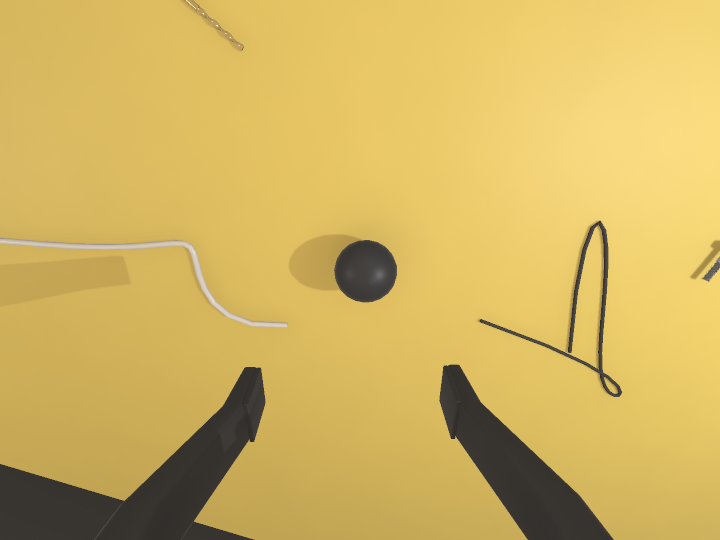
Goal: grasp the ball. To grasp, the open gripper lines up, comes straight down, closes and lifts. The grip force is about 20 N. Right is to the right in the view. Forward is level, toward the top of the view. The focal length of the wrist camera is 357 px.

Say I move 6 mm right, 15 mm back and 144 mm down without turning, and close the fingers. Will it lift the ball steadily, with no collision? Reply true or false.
true

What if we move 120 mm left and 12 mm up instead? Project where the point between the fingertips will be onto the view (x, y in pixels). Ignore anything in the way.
(5, 412)

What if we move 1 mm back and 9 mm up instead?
(352, 402)

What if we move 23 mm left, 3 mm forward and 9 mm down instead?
(294, 363)

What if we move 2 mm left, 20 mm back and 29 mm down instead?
(348, 373)
